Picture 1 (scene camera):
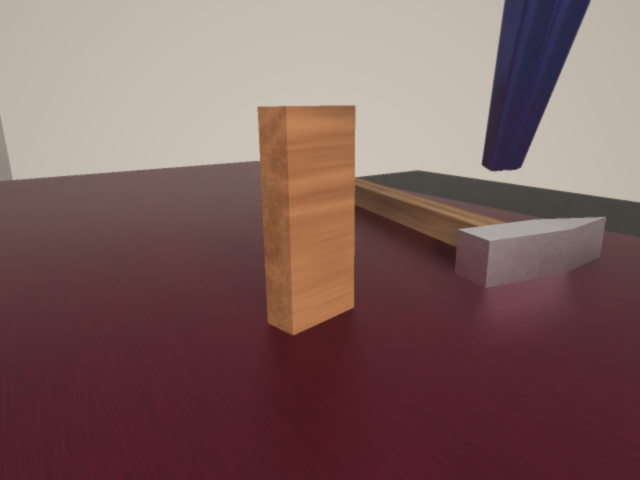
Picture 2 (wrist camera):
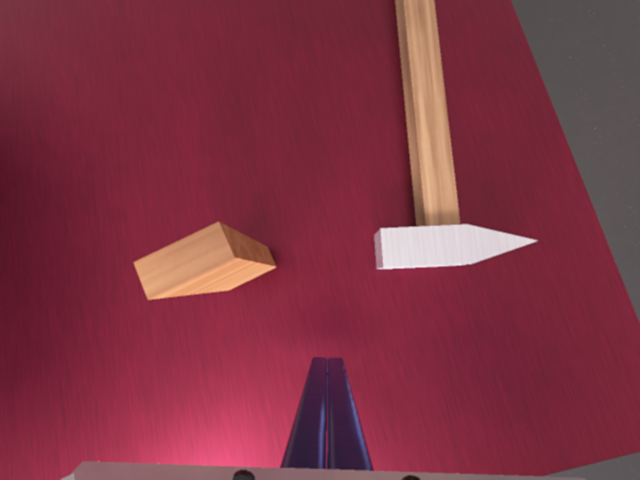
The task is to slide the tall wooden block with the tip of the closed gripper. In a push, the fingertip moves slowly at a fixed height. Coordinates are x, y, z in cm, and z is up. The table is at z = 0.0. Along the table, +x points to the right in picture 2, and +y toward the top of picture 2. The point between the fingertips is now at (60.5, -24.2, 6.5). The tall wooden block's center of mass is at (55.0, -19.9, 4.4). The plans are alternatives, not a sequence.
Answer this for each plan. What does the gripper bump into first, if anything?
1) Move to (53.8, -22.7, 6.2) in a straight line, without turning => Nothing
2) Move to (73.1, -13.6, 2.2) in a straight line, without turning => Nothing
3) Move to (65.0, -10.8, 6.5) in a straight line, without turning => Nothing
